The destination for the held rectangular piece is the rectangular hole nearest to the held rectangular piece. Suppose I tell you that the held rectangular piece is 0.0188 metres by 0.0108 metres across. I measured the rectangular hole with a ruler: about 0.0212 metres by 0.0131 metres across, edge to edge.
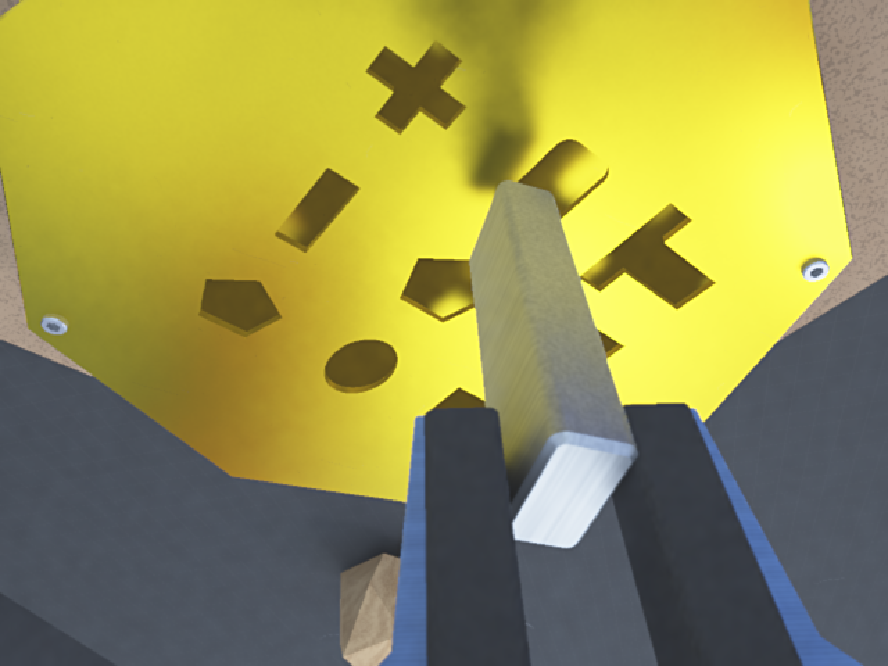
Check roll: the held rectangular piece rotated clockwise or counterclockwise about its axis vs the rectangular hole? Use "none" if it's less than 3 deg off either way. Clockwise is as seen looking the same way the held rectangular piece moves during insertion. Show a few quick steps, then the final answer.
Across its tip, its midline runs from (487, 222) to (532, 234)
Matched to the rectangular hole, that would run from (492, 215) to (527, 241)
So it's rolled about 21° counterclockwise
Answer: Counterclockwise
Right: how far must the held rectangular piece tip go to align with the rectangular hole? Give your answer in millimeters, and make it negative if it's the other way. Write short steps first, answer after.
Tip at (510, 228), rectangular hole at (552, 189)
Gap along the axis ≈ 9.8 mm
Pushed straight in, it lands at (506, 197)
Its miss has a component of 46.5 px left
Scale that way ≈ 5.21 px/mm
Offset = 46.5 / 5.21 = 8.9 mm
Answer: 8.9
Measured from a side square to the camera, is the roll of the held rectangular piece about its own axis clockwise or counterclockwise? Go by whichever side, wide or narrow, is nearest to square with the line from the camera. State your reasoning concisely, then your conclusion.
Across its tip, its midline runs from (487, 222) to (532, 234)
Square to the camera, that would run from (486, 233) to (533, 223)
So it's rolled about 31° clockwise
Answer: Clockwise
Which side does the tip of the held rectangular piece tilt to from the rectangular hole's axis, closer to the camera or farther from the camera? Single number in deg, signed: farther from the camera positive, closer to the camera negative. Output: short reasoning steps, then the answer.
If it were straight, the held rectangular piece would be seen about 38° from end-on
It's seen about 30° from end-on
Its back end leans 38 - 30 = 8° closer to the camera, so its tip points farther from the camera
Answer: 8
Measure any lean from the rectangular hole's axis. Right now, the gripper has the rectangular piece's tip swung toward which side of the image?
Left
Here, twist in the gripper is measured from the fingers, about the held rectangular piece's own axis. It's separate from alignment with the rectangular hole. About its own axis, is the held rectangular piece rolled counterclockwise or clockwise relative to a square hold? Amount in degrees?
18 deg clockwise
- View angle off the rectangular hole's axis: 35 deg
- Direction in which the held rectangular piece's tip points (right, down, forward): [-0.03, -0.61, 0.79]
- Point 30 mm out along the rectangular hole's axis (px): (573, 294)
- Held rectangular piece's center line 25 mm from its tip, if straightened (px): (521, 323)
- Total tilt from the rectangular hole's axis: 8 deg
